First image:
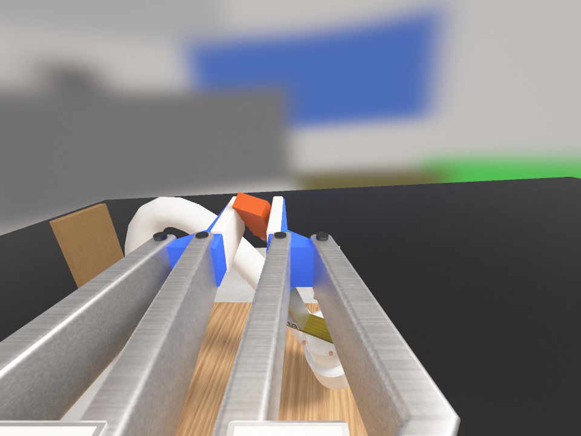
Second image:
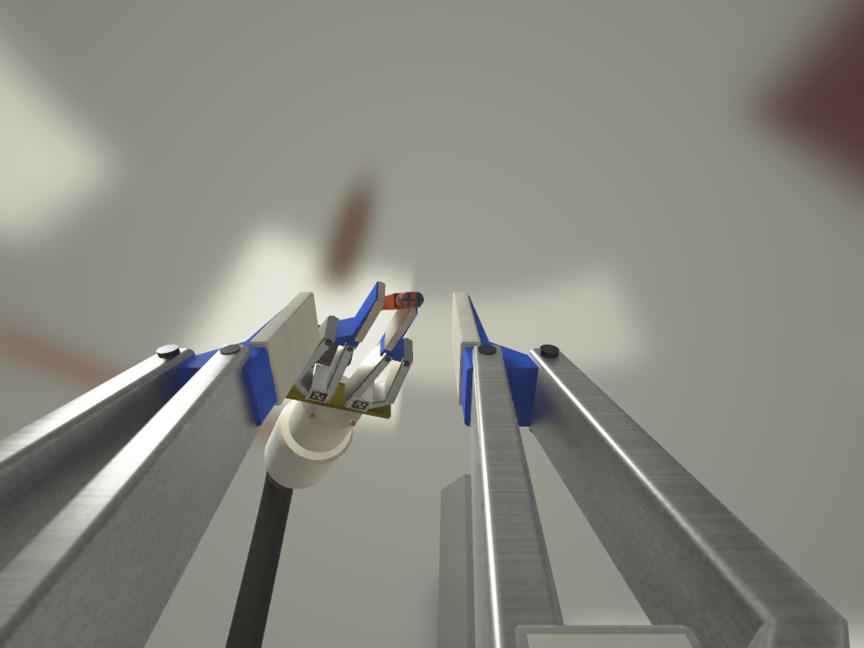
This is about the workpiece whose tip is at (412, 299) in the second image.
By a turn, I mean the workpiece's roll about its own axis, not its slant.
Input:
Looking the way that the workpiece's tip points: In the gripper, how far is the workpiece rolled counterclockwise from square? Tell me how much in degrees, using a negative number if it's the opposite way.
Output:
-20
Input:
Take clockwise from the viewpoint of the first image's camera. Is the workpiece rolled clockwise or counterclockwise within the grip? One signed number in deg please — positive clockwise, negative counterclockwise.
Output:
20
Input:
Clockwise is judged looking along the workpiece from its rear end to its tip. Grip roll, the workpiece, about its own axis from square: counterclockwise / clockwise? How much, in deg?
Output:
20° clockwise
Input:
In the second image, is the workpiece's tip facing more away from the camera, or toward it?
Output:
Toward
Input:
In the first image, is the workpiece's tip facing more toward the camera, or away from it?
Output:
Away
